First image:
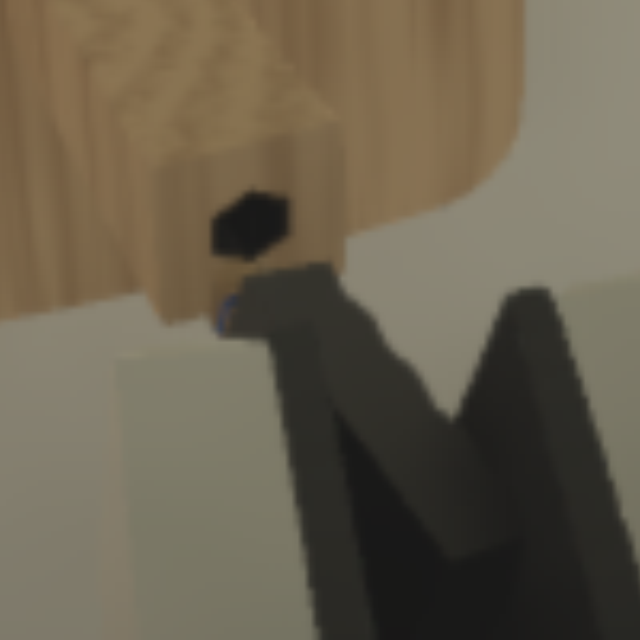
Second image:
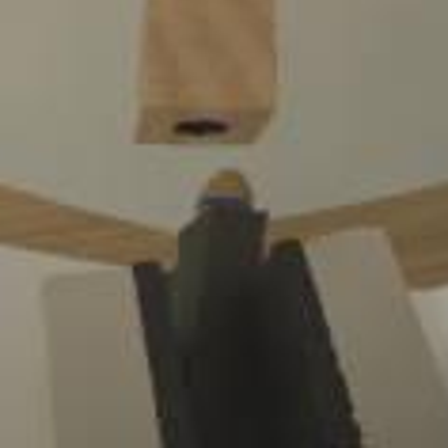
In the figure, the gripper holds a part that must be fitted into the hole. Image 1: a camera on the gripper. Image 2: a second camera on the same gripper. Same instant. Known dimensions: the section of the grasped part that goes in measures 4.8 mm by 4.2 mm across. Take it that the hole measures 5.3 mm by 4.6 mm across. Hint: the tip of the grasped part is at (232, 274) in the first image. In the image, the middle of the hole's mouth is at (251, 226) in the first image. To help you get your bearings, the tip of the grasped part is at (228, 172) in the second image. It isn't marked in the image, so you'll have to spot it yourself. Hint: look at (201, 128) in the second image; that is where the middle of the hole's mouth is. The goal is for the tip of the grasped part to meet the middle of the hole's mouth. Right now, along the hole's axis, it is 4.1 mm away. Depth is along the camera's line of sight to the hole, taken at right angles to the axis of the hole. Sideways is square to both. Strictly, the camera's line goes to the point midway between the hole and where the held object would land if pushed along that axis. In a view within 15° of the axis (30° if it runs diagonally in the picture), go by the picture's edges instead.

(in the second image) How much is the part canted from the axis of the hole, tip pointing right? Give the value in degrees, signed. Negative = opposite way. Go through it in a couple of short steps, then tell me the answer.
Tip at (228, 172)
20 mm back along its center line: (198, 391)
If it were straight, that would be at (211, 394)
The difference has a component of 13.6 px left
At about 12.96 px/mm, that's 13.6 / 12.96 = 1.0 mm
Its back end leans asin(1.0 / 20) = 3° that way, so its tip points right
So: 3
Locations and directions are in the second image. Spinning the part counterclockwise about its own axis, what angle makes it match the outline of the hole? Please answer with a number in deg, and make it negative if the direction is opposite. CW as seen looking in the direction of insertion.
12
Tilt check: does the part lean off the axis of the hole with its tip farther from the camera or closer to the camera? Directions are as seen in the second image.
farther
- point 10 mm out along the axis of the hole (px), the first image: (319, 323)
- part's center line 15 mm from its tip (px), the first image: (359, 454)
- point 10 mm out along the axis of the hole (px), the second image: (194, 235)
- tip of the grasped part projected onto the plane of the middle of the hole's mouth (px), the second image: (230, 129)
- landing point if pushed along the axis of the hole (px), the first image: (207, 235)
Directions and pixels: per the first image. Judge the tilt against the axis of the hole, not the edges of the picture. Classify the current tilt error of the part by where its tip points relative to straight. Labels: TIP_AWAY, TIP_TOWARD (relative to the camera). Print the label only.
TIP_TOWARD
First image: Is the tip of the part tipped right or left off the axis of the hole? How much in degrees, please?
1° left
